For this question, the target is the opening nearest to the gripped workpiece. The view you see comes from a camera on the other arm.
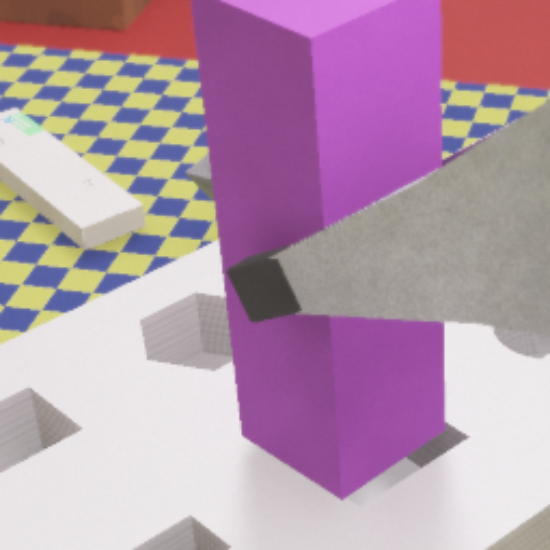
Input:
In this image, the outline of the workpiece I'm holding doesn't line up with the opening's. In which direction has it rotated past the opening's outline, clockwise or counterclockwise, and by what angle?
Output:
Counterclockwise, 2.6°.
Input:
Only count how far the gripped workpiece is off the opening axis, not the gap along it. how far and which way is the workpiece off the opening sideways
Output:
4 mm left
